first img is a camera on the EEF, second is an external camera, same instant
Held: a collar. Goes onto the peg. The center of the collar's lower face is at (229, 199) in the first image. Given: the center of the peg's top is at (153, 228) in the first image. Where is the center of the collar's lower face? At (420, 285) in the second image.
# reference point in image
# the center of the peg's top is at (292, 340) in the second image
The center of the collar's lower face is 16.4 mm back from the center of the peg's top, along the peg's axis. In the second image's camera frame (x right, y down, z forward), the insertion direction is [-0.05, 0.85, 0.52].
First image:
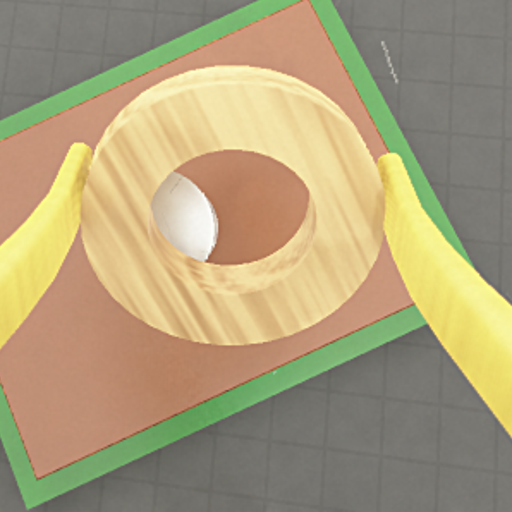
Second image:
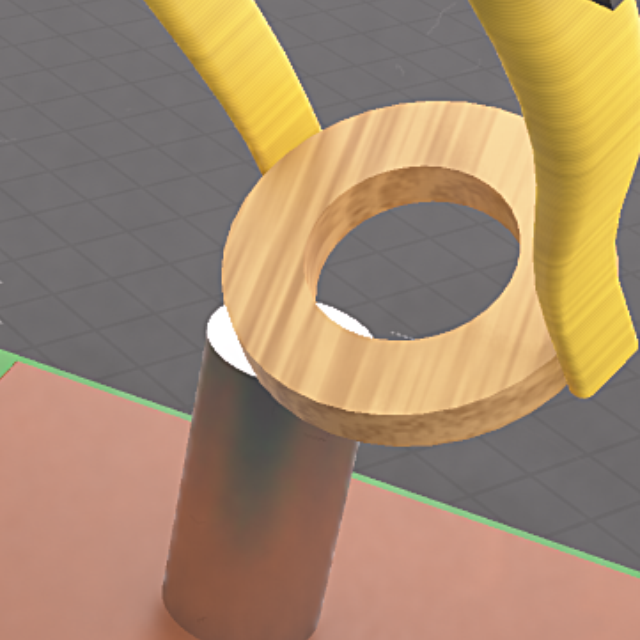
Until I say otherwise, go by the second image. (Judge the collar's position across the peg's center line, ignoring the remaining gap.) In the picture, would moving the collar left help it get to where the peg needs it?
Yes
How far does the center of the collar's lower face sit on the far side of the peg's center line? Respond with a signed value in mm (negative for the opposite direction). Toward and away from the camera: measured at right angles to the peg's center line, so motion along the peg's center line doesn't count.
-5
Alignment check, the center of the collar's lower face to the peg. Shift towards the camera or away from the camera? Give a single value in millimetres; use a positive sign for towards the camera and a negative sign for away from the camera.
-5
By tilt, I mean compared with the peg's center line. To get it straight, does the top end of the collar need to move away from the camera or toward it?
Away
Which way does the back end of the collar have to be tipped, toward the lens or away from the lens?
Away from the lens
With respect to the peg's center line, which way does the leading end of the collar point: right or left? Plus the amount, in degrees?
Right, 17°
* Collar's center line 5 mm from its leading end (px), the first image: (230, 214)
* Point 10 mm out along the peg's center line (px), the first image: (147, 228)
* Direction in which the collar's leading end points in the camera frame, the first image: [0.03, -0.38, 0.92]
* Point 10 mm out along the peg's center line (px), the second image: (303, 283)
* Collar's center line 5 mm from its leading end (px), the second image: (414, 266)
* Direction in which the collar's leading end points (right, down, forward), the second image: [0.38, 0.55, 0.74]
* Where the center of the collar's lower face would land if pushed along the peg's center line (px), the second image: (398, 381)
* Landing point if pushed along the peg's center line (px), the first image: (229, 202)
